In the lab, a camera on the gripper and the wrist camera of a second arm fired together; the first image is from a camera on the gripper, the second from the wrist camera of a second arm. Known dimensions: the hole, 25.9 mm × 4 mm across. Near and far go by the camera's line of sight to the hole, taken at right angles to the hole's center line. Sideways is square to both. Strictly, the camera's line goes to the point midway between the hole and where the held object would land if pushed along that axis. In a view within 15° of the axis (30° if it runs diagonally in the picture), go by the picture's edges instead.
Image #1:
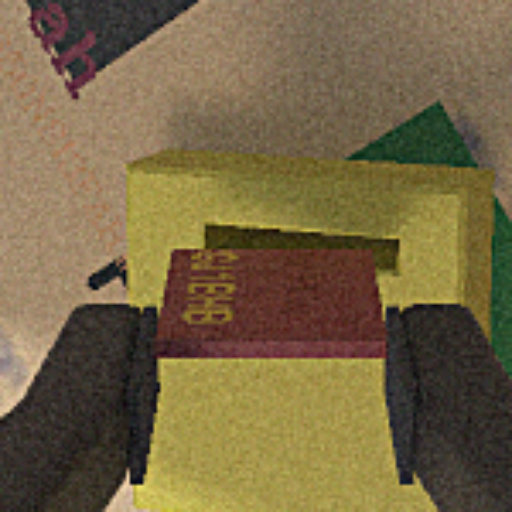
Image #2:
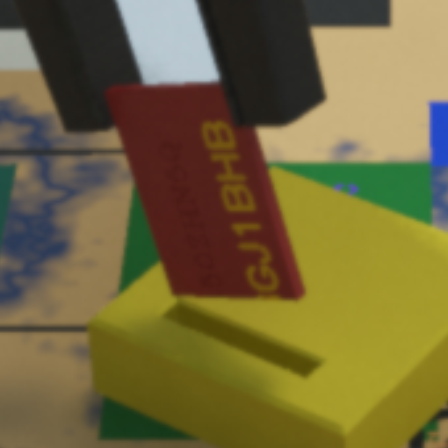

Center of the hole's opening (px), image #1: (298, 247)
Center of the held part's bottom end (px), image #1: (271, 256)
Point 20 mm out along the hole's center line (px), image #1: (237, 284)
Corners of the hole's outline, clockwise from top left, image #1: (203, 224), (397, 240), (396, 271), (203, 254)
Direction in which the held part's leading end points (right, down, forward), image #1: [0.00, -0.33, 0.95]
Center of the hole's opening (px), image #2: (239, 336)
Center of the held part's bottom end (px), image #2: (238, 295)
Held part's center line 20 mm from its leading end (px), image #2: (196, 166)
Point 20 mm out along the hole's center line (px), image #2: (234, 223)
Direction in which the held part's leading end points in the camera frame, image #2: [0.29, 0.87, 0.41]
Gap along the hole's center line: 8.0 mm
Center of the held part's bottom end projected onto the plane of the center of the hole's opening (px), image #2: (240, 339)
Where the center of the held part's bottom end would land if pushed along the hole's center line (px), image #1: (294, 242)

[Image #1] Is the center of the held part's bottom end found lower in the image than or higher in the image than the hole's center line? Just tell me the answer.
Higher

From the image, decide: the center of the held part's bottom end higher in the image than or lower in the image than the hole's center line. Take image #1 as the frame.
Higher

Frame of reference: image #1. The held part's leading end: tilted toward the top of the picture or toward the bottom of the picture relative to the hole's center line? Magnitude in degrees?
15° up

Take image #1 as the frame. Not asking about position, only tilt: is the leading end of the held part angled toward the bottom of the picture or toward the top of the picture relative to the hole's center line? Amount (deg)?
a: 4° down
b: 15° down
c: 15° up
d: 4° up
c

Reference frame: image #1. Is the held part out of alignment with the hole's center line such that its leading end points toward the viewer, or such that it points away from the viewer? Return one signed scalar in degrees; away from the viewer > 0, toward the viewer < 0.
16

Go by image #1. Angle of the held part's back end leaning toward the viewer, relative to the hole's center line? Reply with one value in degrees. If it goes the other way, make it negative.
16
